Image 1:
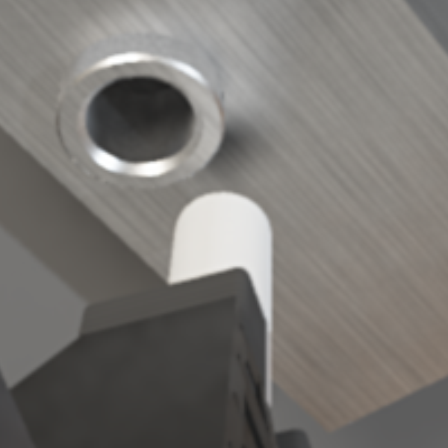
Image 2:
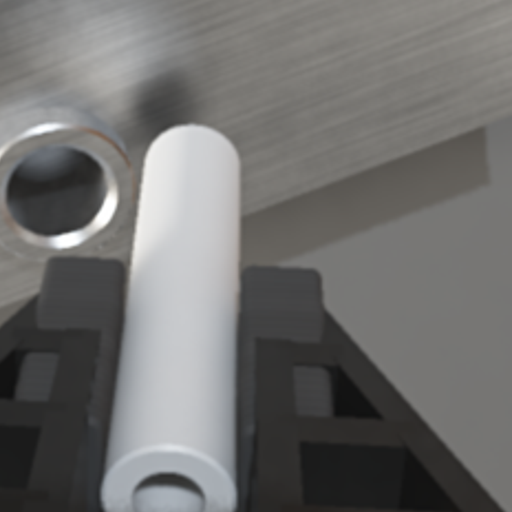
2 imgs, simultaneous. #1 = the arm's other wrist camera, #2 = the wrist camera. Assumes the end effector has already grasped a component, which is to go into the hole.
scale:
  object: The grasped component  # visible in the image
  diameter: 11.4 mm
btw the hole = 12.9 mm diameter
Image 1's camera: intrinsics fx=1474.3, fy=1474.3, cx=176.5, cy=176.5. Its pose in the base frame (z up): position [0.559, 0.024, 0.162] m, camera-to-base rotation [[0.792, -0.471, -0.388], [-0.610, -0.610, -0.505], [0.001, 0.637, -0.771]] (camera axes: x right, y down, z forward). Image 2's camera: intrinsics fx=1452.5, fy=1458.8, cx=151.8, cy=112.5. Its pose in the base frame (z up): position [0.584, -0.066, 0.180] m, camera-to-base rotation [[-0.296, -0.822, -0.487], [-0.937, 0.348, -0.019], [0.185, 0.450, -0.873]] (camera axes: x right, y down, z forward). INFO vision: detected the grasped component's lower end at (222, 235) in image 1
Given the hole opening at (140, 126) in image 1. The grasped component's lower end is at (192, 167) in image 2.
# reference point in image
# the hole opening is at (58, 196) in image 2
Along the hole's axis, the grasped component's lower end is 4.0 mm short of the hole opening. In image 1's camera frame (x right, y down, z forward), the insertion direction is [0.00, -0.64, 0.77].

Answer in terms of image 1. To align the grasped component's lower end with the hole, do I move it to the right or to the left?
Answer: left

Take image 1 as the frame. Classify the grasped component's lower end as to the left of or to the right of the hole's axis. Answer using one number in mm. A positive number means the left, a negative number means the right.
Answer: -9.6

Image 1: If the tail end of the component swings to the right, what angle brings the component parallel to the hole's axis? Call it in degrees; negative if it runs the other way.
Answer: 3

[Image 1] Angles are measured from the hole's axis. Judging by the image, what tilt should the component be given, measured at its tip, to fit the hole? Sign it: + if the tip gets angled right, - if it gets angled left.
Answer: -3°

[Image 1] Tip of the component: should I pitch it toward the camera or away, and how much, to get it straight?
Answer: Toward, 14°

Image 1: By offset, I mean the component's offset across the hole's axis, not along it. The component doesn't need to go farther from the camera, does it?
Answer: No, it doesn't.

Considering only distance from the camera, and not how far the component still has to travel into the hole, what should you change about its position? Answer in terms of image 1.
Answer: Move it closer to the camera
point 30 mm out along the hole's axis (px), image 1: (134, 309)
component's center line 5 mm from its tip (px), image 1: (221, 256)
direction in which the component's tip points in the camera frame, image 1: [0.06, -0.44, 0.90]
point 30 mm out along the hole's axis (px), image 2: (94, 340)
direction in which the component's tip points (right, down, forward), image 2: [0.06, -0.44, 0.90]
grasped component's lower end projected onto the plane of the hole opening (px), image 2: (185, 152)
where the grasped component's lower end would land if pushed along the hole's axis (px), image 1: (222, 214)
